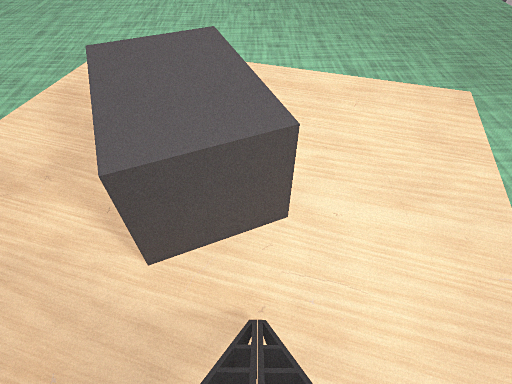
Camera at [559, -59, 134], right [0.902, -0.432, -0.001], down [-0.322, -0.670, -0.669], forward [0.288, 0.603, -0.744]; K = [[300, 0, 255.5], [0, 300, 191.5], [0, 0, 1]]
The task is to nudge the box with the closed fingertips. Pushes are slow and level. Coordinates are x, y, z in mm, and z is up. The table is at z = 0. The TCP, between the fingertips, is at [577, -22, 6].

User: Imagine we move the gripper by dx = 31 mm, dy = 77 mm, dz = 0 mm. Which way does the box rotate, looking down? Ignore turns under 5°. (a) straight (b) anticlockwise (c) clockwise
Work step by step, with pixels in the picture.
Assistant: The push goes from [257, 325] to [247, 180].
In the picture, it goes mostly up.
The center of mass is at [185, 130]. Projected to the push's height, it's at [192, 162].
The push's line passes right of the center of mass.
Pushing up, right of the center of mass, turns it counterclockwise.
Answer: b

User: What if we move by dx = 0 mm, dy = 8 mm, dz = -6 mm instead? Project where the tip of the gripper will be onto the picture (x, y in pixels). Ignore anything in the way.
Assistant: [249, 313]
